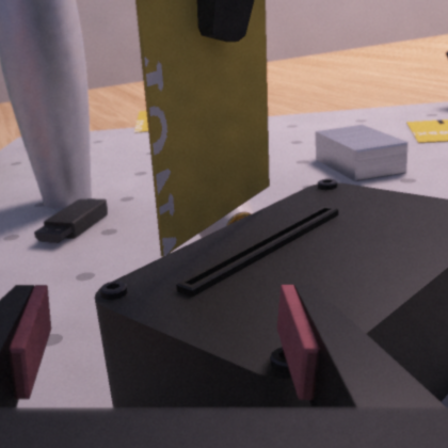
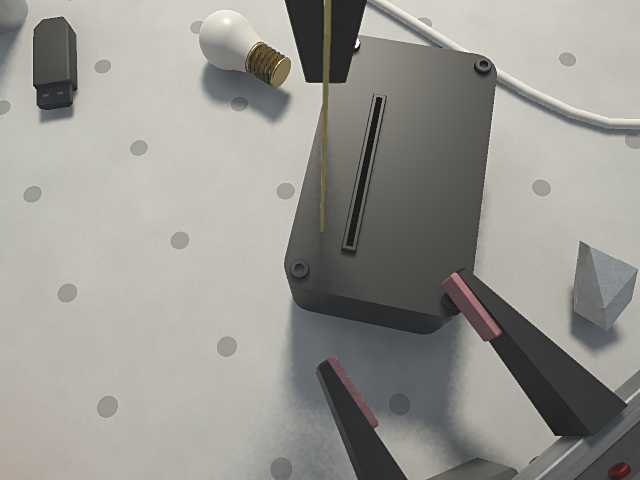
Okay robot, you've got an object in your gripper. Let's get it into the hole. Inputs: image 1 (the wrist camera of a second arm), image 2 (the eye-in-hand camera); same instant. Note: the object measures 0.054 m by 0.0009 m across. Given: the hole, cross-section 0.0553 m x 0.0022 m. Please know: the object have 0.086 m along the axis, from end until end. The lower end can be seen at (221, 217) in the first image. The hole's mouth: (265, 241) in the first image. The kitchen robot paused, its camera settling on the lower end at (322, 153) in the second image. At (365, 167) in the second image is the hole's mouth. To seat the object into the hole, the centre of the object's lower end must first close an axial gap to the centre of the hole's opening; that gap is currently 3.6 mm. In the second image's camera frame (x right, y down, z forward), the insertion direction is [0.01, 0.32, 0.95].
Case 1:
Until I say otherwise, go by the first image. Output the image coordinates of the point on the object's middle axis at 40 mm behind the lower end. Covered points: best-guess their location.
(212, 57)

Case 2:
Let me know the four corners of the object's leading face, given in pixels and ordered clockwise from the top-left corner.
(164, 254), (264, 187), (267, 188), (167, 255)

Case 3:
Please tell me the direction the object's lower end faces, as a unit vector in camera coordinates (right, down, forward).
[0.09, 0.91, 0.40]

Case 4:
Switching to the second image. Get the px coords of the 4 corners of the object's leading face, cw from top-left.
(322, 86), (325, 86), (323, 227), (320, 227)

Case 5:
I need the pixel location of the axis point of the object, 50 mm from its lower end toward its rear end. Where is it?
(325, 48)

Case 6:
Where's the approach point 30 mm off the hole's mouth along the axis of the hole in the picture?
(373, 117)

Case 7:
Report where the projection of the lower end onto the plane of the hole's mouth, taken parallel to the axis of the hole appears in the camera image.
(323, 159)

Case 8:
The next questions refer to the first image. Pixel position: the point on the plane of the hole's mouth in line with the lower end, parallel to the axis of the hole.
(222, 230)

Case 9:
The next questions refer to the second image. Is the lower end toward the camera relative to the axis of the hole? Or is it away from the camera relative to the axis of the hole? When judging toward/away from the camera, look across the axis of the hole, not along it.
Away

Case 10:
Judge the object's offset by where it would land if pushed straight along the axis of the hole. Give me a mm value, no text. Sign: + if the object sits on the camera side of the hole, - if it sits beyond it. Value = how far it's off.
-2.3

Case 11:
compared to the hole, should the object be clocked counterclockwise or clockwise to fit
clockwise

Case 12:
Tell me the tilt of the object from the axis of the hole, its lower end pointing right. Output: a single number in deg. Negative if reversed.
-1

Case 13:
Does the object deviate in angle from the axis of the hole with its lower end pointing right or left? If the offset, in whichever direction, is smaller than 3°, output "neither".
neither
